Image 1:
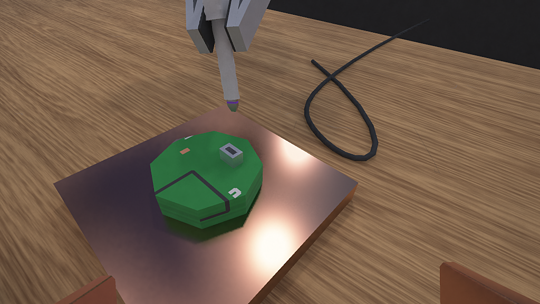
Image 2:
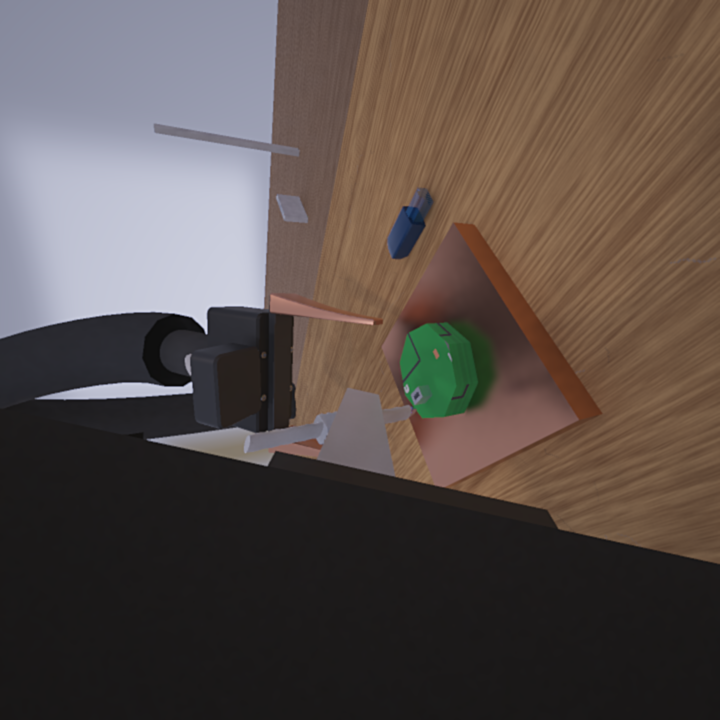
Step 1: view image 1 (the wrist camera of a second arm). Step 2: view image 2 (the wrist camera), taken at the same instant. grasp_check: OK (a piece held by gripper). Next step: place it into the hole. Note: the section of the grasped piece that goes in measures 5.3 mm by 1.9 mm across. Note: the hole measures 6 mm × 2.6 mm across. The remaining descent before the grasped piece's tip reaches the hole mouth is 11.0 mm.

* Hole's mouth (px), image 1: (230, 150)
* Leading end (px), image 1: (234, 111)
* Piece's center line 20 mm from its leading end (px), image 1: (227, 68)
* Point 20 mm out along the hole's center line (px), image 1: (227, 113)
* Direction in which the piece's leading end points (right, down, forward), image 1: [0.10, 0.90, 0.43]
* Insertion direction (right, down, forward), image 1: [-0.04, 0.75, 0.66]
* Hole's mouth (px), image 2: (416, 395)
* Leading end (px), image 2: (415, 410)
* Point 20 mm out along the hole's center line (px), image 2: (382, 401)
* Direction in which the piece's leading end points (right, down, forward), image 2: [0.74, -0.04, 0.67]
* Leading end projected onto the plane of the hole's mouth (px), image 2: (434, 407)
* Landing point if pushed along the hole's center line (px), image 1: (235, 129)
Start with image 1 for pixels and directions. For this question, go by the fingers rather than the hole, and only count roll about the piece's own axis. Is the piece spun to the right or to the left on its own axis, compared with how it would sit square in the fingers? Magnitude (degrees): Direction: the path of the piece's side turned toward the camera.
Unclear from this view: probably between 29° left and 3° right. I'd look again from closer, or from another side.
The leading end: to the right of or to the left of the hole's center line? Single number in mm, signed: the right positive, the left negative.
2.7
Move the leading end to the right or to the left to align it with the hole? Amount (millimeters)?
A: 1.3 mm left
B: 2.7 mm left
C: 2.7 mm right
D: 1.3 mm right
B
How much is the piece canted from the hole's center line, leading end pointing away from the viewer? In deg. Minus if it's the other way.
-17
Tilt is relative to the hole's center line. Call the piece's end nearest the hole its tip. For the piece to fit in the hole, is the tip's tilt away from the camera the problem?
No
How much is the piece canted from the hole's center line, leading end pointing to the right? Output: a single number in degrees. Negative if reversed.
5
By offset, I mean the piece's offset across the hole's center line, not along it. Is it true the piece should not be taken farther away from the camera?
Yes
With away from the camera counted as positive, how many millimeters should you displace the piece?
-15.6 mm
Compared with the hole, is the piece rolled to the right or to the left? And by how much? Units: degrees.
Unclear from this view: somewhere between 4° right and 36° right. I'd look again from closer, or from another side.
